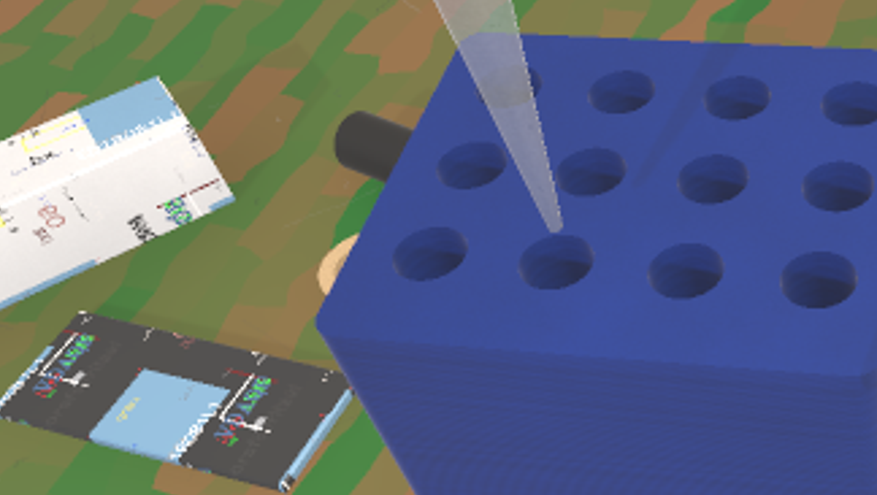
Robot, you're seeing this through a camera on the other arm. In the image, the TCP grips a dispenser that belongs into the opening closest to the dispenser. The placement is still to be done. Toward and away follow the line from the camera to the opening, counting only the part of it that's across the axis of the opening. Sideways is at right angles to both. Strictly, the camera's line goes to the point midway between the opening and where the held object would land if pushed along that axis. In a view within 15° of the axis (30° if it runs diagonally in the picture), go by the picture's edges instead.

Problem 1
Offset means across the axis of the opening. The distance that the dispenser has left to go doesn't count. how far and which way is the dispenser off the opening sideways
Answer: 1.7 mm right

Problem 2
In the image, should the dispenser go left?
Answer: Yes

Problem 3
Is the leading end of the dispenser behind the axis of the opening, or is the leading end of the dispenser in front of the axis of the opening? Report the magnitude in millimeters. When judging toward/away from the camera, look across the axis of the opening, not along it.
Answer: In front, 5.8 mm
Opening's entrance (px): x=556, y=261
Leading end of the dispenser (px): x=556, y=227
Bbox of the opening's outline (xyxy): [518, 234, 593, 289]
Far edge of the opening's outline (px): x=548, y=237
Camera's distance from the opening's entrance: 22.0 cm
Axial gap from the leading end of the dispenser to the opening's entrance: 12.6 mm
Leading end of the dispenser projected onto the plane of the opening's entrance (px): x=573, y=281
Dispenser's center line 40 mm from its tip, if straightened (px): x=486, y=14
